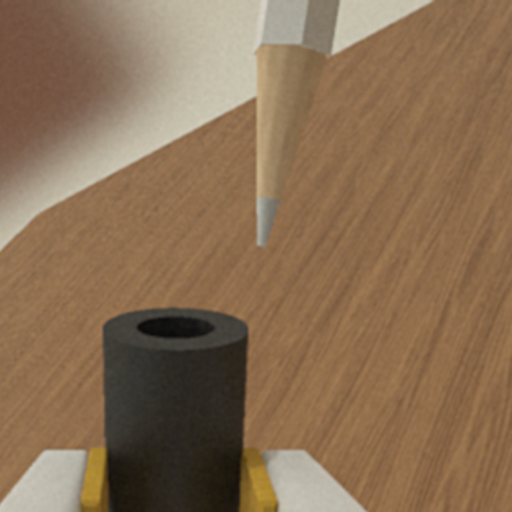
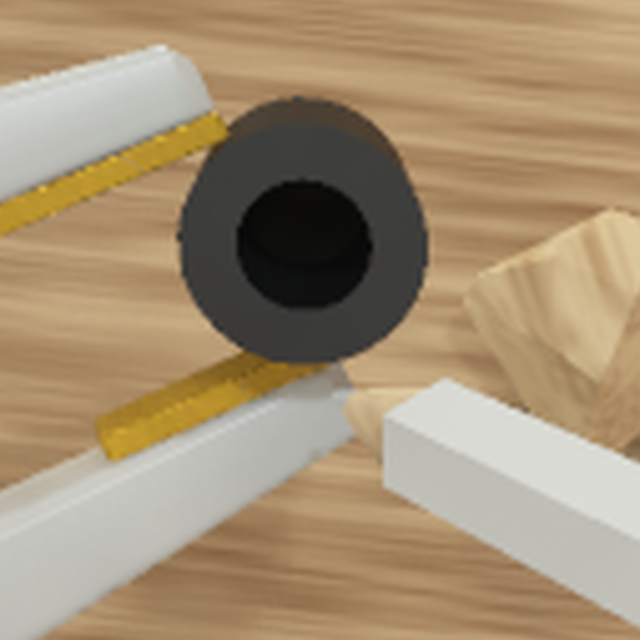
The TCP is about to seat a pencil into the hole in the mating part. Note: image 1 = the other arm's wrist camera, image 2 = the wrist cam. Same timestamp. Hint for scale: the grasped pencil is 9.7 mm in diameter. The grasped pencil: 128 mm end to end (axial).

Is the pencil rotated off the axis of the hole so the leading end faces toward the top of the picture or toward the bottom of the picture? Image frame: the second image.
Up
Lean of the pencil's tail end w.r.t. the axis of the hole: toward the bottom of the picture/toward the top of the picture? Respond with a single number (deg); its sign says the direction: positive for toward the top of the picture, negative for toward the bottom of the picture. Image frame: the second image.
-2
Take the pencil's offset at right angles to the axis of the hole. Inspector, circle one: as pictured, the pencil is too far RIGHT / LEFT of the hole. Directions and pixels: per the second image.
Right
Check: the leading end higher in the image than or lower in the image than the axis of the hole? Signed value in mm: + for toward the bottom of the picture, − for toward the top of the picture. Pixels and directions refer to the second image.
10.4
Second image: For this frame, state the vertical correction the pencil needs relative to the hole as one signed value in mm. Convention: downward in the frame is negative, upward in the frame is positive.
+10.4 mm
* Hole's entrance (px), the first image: (175, 327)
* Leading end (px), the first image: (261, 246)
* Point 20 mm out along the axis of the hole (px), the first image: (177, 167)
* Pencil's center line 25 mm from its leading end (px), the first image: (294, 33)
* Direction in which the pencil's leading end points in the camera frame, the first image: [-0.14, 0.98, 0.14]
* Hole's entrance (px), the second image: (304, 245)
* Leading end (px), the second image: (338, 396)
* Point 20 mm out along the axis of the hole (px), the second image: (304, 273)
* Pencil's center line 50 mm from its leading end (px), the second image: (598, 525)
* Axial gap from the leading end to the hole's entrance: 10.9 mm
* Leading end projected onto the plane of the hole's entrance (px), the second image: (337, 376)
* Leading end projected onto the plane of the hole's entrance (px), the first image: (257, 332)
